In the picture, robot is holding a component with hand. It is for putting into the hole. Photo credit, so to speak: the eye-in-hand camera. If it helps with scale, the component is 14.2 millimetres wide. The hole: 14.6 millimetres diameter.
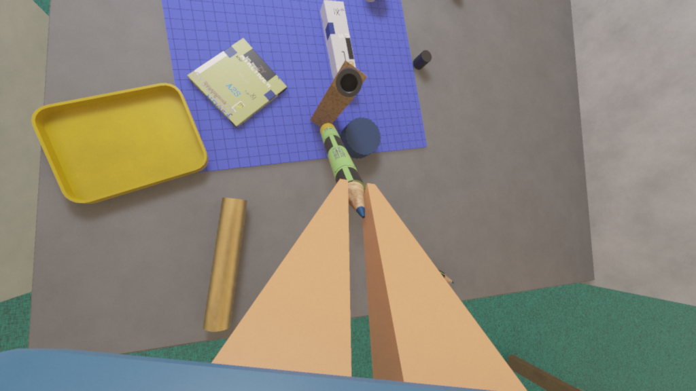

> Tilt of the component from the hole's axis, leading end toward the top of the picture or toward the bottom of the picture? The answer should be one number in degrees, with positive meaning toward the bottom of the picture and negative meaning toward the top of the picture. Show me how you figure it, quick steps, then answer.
Leading end at [327, 130]
50 mm back along its center line: [335, 148]
If it were straight, that would be at [323, 147]
The difference has a component of 1.7 px toward the bottom of the picture
At about 1.28 px/mm, that's 1.7 / 1.28 = 1.3 mm
Its rear end leans asin(1.3 / 50) = 1° that way, so its leading end points toward the top of the picture
So: -1
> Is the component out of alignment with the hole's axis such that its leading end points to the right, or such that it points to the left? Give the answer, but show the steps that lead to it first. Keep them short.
Leading end at [327, 130]
50 mm back along its center line: [335, 148]
If it were straight, that would be at [323, 147]
The difference has a component of 11.7 px to the right
At about 1.33 px/mm, that's 11.7 / 1.33 = 8.8 mm
Its rear end leans asin(8.8 / 50) = 10° that way, so its leading end points to the left
So: Left
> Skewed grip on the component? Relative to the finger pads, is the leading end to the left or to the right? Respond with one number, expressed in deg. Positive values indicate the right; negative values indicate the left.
-10
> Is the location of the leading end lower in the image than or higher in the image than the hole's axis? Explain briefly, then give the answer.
Leading end at [327, 130], hole at [348, 83]
Gap along the axis ≈ 3.6 mm
Pushed straight in, it lands at [328, 129]
Its miss has a component of 46.4 px toward the bottom of the picture
Scale that way ≈ 1.16 px/mm
Offset = 46.4 / 1.16 = 40.0 mm
So: Lower
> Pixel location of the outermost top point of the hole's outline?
[348, 73]
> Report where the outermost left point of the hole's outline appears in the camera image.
[340, 83]
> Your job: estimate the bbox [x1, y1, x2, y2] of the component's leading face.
[321, 124, 334, 137]
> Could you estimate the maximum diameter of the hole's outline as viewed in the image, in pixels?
18
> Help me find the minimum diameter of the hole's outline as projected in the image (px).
17
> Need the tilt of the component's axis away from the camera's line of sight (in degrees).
17
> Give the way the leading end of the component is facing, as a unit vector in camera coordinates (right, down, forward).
[-0.18, -0.48, 0.86]
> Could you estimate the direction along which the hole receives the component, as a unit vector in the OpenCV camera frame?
[0.00, -0.46, 0.89]
